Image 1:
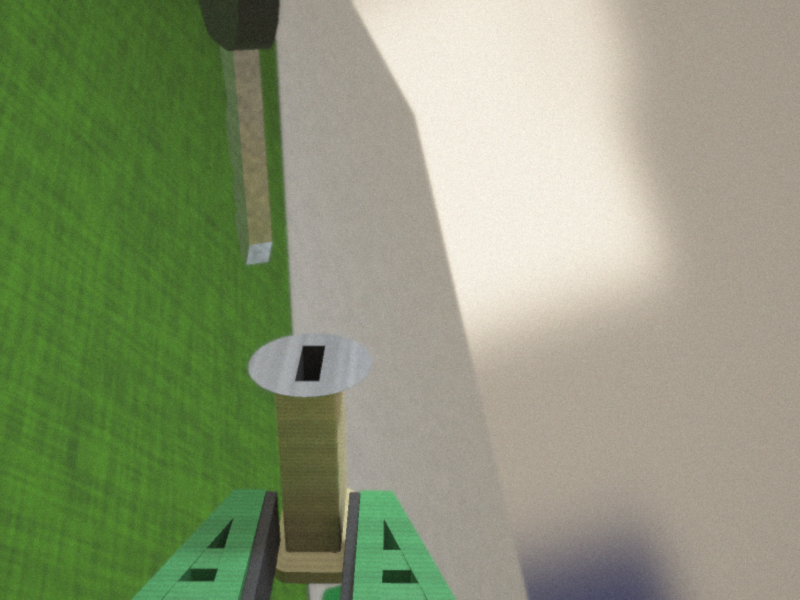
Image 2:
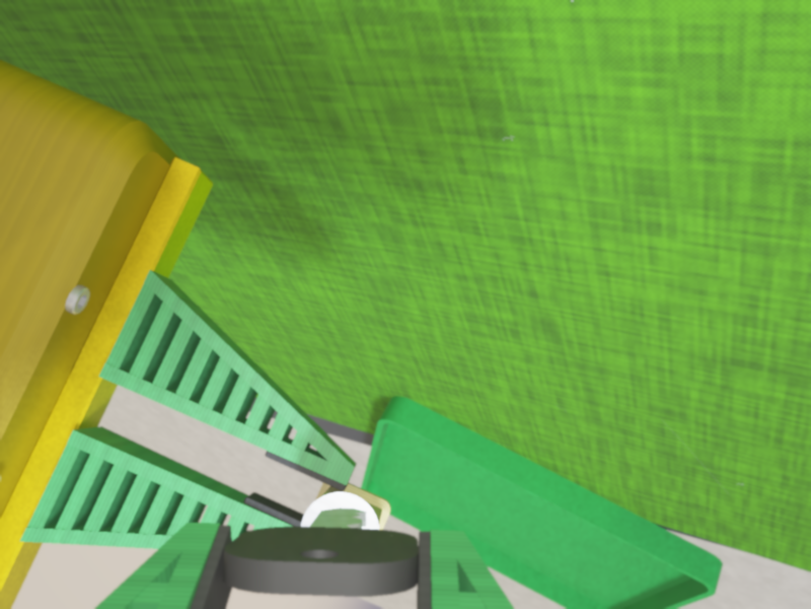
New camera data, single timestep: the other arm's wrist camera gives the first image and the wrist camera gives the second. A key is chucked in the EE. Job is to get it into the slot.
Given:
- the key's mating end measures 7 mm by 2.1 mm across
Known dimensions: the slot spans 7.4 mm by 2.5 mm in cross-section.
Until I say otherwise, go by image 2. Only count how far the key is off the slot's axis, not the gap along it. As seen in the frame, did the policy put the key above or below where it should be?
Above
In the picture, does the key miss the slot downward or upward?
It misses upward in the picture.
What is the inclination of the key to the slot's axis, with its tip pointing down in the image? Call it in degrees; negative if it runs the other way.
0.2
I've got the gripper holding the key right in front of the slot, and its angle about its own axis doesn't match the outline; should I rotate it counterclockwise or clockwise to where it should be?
Rotate it 22.1° clockwise.
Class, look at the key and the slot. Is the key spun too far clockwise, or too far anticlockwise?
anticlockwise
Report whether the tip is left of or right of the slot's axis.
right
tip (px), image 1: x=254, y=259
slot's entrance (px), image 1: x=310, y=363
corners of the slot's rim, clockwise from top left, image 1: x=302, y=345, x=325, y=345, x=319, y=382, x=294, y=381
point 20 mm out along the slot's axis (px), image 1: x=302, y=180
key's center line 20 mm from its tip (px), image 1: x=237, y=47
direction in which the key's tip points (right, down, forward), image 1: [-0.01, 0.89, 0.45]
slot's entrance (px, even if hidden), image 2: x=339, y=532
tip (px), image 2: x=346, y=515
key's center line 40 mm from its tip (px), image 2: x=315, y=577
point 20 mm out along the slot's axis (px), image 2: x=327, y=558
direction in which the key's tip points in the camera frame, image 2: [0.00, 0.11, 0.99]
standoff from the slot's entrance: 12 mm
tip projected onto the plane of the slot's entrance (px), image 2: x=352, y=503
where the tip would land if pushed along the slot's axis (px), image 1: x=262, y=362
